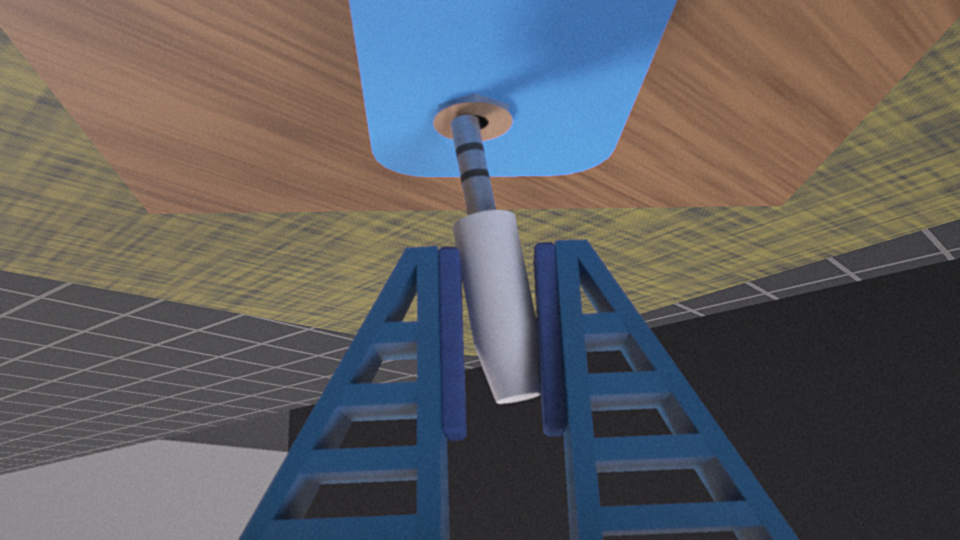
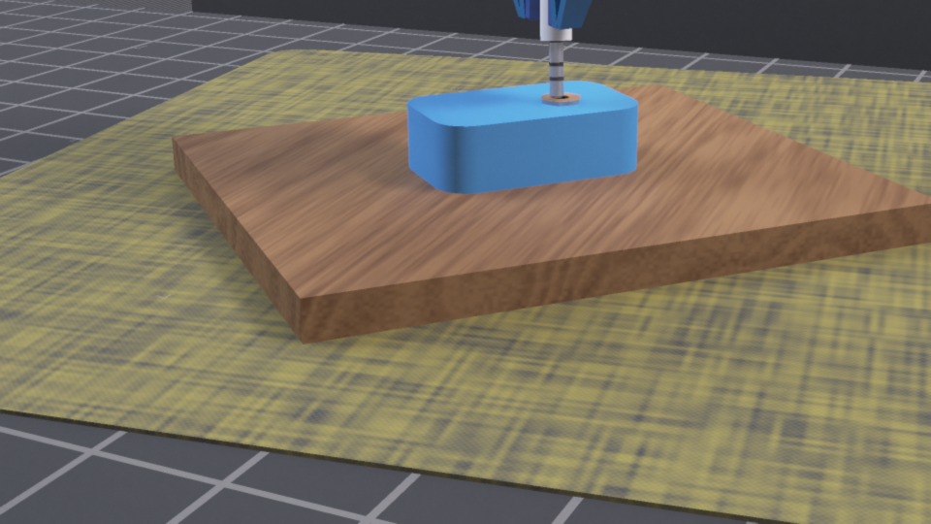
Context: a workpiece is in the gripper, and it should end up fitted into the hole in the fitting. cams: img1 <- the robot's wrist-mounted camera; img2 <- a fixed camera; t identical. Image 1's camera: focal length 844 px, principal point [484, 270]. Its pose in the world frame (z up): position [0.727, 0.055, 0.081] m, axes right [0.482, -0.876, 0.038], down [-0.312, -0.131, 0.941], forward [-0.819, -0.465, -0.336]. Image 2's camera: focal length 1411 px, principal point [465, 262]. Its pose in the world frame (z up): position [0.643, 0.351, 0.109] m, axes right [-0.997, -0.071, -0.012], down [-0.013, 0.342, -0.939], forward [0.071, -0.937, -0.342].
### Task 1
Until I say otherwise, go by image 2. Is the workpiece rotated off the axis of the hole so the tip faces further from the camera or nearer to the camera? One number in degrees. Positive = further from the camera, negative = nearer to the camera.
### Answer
-9
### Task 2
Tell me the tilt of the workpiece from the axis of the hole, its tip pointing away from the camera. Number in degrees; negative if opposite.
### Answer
-9
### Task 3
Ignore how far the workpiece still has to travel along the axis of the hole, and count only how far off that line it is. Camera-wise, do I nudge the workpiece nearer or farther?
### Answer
farther
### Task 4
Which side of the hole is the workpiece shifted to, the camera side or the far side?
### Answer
The camera side, 2 mm.
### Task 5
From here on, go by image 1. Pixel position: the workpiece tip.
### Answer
[463, 118]
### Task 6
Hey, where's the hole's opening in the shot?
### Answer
[473, 122]
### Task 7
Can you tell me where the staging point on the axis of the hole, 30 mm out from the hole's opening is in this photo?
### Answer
[481, 353]
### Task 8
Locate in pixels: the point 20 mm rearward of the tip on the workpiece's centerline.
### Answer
[493, 269]
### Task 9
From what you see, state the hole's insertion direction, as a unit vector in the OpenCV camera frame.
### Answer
[-0.04, -0.94, 0.34]
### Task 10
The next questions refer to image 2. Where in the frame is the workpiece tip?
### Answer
[556, 97]
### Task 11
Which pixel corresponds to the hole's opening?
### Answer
[560, 97]
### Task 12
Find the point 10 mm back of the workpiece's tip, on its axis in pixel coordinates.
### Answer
[556, 56]
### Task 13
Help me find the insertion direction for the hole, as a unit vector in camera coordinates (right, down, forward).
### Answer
[0.01, 0.94, 0.34]
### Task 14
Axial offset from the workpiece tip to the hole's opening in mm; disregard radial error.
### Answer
0 mm
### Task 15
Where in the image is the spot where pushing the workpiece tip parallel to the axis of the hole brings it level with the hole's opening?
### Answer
[556, 99]
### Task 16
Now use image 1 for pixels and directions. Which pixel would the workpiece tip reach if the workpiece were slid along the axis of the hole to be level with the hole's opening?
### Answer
[463, 115]
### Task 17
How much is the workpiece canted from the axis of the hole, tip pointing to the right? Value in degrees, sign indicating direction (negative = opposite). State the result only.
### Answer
-8
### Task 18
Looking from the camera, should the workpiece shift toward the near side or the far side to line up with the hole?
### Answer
Far side
